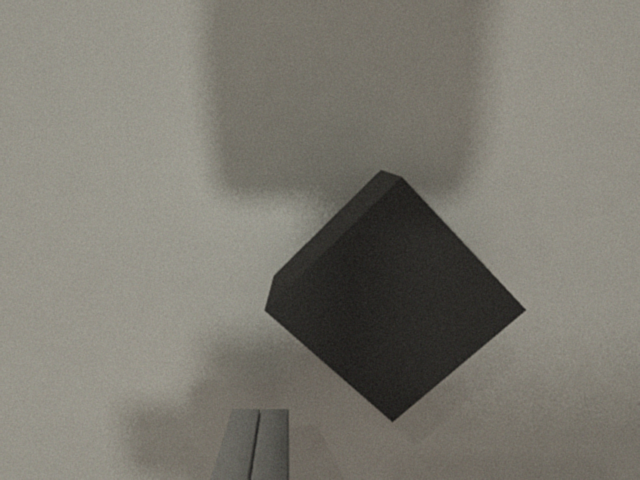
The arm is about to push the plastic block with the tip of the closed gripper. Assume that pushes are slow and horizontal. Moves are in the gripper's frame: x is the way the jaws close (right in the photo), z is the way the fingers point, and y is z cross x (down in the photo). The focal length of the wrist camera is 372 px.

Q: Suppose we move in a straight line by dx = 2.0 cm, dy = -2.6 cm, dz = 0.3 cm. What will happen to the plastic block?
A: It slides along with almost no turn.

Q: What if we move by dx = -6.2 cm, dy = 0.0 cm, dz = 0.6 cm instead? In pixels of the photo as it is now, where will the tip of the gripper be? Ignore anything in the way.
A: (10, 408)

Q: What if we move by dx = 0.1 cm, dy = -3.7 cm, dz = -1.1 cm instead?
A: (251, 324)
